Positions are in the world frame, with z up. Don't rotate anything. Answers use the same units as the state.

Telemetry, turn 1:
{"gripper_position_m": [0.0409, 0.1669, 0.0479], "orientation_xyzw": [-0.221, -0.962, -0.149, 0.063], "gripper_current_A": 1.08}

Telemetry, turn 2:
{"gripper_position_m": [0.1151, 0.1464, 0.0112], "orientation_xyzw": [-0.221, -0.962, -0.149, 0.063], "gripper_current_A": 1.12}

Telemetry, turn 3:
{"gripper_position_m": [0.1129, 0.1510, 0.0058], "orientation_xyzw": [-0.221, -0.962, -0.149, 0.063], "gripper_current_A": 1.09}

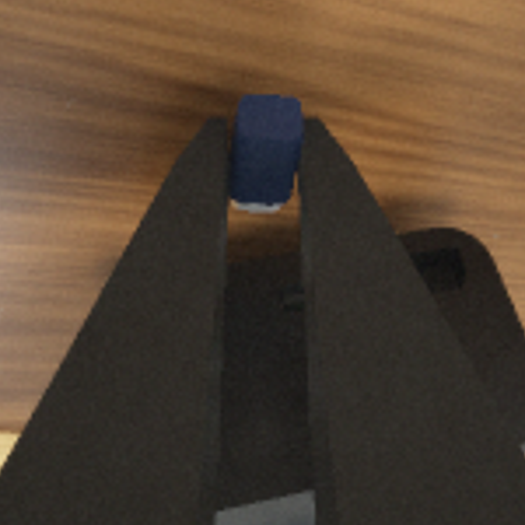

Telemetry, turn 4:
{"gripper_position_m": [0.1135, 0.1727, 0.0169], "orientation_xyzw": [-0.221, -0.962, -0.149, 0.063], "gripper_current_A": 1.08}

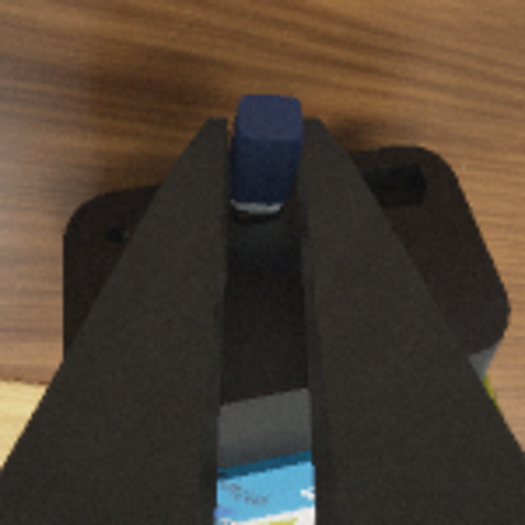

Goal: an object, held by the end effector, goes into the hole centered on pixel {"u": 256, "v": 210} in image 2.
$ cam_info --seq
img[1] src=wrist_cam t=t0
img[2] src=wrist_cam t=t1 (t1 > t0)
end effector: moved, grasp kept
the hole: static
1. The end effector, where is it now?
[0.1135, 0.1727, 0.0169]
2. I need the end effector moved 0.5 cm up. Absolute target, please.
[0.1135, 0.1727, 0.0219]
